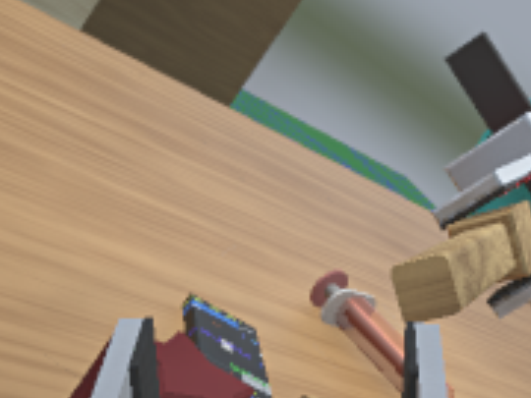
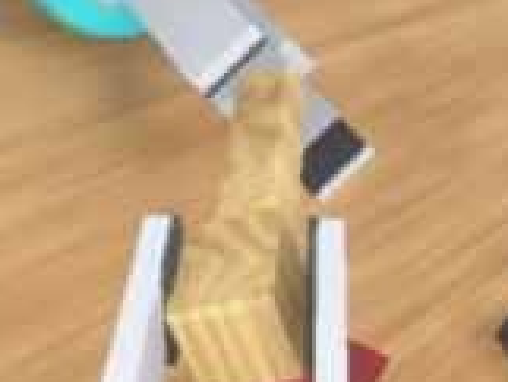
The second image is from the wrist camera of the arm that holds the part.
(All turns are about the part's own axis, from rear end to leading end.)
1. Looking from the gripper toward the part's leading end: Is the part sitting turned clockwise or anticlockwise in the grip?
anticlockwise
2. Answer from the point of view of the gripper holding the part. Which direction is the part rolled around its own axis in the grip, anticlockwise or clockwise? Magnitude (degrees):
17° anticlockwise
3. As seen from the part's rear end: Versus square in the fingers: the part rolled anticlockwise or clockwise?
anticlockwise
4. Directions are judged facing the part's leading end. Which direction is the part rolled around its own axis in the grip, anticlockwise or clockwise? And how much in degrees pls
17° clockwise
